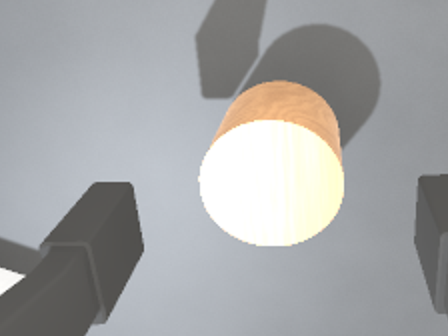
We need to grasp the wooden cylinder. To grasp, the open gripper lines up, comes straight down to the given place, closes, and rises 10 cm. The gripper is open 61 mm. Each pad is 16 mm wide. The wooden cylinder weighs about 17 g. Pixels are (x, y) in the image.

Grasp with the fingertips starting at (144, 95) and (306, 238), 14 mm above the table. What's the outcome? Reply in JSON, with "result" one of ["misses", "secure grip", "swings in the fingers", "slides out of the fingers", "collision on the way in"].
{"result": "secure grip"}
